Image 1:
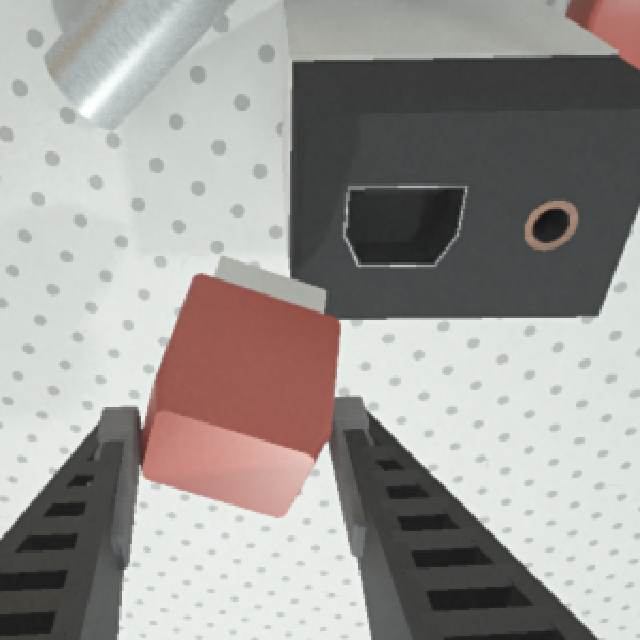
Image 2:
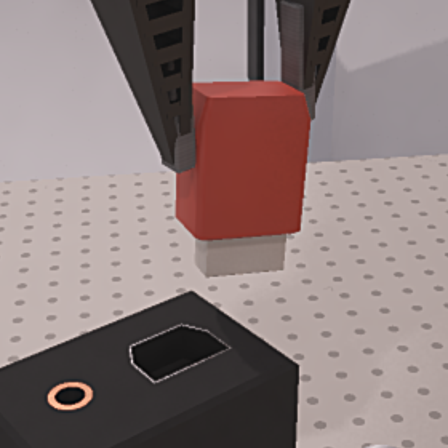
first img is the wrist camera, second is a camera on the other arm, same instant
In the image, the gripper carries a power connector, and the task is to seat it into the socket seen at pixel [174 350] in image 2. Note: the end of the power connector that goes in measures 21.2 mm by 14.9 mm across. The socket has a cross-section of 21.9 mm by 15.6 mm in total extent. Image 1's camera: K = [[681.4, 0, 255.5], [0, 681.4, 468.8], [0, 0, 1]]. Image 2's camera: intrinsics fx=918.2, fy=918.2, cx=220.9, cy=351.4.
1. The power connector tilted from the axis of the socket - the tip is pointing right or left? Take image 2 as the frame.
left

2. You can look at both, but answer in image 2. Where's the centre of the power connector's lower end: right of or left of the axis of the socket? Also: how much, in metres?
right, 0.016 m

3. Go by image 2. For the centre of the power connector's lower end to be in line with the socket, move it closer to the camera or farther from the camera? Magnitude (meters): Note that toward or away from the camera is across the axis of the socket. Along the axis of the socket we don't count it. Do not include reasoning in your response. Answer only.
closer, 0.025 m

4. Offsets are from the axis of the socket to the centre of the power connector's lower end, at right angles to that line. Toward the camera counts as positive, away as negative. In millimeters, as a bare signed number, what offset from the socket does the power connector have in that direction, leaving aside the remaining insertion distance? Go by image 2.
-25

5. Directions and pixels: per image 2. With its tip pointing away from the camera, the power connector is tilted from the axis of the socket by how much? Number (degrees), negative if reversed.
-7.9

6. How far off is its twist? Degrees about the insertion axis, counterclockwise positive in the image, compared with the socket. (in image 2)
-17.4

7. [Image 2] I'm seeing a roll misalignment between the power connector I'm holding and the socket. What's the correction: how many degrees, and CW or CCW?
17.4° CCW
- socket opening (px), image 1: x=402, y=227
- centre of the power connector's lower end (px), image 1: x=263, y=303
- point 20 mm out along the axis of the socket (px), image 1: x=419, y=277
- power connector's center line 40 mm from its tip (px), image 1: x=229, y=447
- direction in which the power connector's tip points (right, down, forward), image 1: [0.14, -0.73, 0.67]
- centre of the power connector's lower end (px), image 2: x=234, y=263
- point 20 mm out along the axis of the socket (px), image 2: x=170, y=279
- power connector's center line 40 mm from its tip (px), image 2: x=244, y=108
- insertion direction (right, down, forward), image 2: [0.02, 0.81, 0.58]
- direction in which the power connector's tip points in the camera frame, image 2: [-0.05, 0.89, 0.46]
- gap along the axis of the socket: 0.009 m
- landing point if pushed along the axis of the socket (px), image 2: x=235, y=294
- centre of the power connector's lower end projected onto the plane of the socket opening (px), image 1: x=263, y=280
